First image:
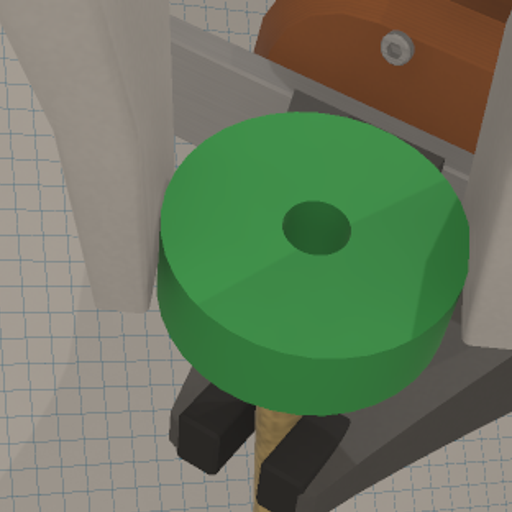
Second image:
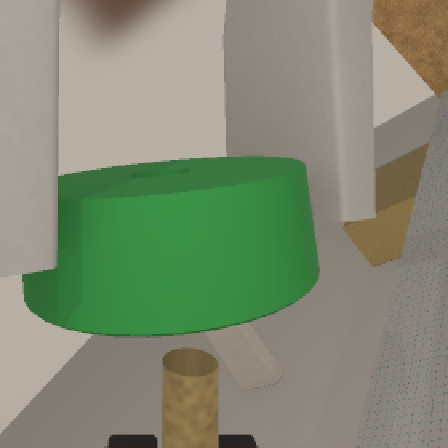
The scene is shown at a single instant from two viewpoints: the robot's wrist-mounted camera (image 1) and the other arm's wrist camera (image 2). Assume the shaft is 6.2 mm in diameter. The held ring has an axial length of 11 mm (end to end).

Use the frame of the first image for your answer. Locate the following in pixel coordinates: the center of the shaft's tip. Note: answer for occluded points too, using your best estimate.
(283, 333)

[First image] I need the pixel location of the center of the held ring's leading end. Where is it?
(302, 291)

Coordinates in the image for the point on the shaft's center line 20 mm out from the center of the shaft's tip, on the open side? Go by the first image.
(289, 214)

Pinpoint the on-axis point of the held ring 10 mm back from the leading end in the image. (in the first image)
(315, 234)

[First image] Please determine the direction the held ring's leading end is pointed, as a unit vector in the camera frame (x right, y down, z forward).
[-0.08, 0.51, 0.86]

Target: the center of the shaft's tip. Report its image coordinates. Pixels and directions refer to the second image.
(190, 361)

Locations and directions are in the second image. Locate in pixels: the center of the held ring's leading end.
(169, 272)

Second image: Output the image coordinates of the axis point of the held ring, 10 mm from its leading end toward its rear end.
(161, 183)

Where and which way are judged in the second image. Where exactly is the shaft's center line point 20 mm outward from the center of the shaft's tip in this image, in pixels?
(191, 178)

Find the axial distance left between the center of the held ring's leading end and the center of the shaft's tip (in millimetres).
9.4 mm

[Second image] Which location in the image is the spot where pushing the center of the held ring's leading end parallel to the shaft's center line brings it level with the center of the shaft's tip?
(169, 359)

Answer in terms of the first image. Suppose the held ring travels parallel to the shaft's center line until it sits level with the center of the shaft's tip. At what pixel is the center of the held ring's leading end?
(298, 344)

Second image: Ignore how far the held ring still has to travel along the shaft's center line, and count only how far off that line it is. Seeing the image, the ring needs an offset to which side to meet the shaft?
The right

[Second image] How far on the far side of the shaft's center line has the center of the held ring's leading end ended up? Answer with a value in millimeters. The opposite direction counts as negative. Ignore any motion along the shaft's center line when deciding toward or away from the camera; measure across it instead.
0.1

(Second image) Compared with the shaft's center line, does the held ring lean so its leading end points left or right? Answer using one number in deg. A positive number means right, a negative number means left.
7

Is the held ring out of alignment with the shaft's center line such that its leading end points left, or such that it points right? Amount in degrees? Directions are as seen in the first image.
left, 5°

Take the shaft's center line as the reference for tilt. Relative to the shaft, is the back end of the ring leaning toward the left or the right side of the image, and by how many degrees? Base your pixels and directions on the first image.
Toward the right side, 5 degrees
